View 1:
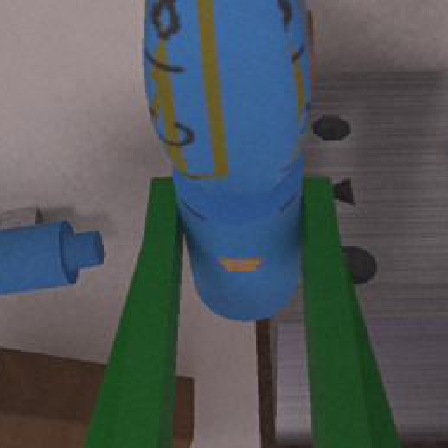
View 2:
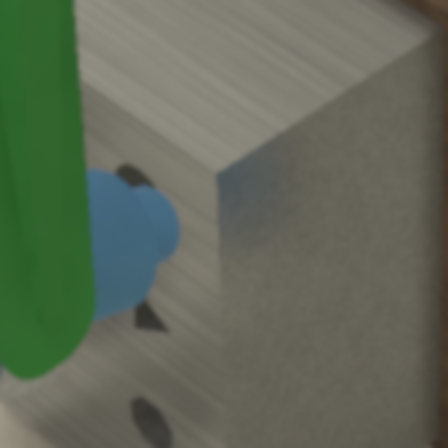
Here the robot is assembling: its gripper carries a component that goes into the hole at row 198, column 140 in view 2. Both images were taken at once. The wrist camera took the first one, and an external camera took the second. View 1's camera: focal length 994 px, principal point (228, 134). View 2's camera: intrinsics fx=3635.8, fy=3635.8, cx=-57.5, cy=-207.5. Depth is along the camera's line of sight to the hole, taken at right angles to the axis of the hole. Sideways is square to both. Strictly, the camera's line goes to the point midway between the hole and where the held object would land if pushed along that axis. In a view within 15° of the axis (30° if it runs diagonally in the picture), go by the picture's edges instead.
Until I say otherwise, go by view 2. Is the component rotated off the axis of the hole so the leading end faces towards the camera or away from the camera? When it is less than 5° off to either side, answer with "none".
Away
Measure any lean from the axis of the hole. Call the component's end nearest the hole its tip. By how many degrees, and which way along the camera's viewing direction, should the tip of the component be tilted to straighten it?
15° toward the camera
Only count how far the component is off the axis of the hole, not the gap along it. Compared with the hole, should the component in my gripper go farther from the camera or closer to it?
It should go farther from the camera.
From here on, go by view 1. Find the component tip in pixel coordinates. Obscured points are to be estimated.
(247, 290)
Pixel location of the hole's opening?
(351, 265)
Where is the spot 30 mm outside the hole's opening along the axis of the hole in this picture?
(362, 137)
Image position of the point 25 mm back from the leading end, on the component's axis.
(241, 219)
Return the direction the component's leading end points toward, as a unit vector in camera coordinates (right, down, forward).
[0.05, 0.52, 0.86]
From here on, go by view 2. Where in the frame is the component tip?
(153, 223)
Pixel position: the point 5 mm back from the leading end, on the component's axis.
(121, 234)
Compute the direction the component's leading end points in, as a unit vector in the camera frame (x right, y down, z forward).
[0.73, -0.16, 0.67]
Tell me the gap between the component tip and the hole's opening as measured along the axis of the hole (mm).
14.2
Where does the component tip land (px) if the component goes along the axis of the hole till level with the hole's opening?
(247, 163)
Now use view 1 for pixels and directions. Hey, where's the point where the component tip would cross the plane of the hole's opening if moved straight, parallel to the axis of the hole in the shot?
(248, 347)
